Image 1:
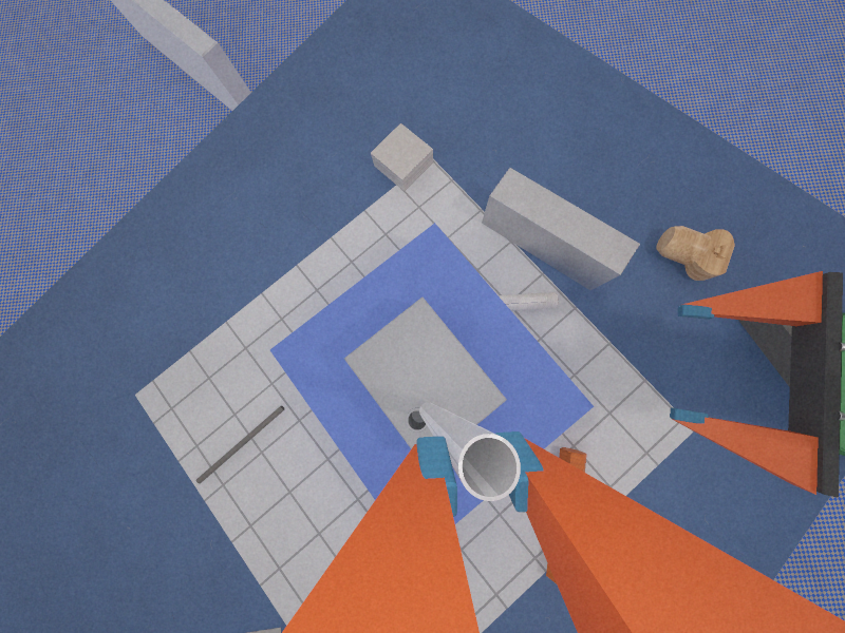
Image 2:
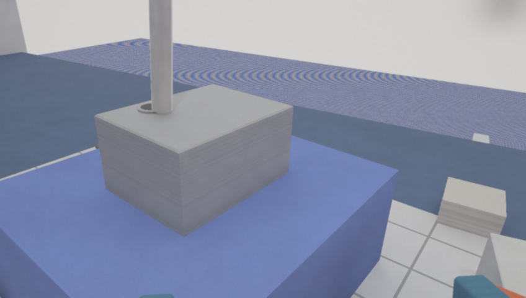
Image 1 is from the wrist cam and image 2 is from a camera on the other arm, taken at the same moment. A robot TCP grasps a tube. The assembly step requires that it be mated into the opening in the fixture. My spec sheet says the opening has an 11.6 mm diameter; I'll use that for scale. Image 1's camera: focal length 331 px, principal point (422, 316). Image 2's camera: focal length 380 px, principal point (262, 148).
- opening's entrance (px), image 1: (417, 420)
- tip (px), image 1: (428, 411)
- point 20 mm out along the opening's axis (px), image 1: (415, 425)
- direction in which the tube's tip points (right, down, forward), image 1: [-0.05, 0.22, 0.97]
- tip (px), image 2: (162, 108)
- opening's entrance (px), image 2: (151, 106)
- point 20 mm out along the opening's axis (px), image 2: (148, 69)
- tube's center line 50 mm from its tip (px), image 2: (160, 9)
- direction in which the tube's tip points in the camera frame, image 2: [-0.11, 0.86, 0.49]
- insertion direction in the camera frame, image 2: [-0.04, 0.91, 0.42]
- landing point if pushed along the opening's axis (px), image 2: (162, 110)
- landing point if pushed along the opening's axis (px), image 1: (428, 410)
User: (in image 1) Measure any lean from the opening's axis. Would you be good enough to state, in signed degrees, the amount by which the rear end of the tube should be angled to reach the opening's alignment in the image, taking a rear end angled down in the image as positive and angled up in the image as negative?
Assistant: +3°
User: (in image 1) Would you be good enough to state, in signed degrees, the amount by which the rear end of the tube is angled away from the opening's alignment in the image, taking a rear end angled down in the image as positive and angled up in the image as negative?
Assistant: -3°
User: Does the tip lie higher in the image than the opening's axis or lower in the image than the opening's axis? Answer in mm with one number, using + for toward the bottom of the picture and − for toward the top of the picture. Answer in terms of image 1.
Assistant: -6
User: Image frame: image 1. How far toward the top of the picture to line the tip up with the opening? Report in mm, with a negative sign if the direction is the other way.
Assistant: -6
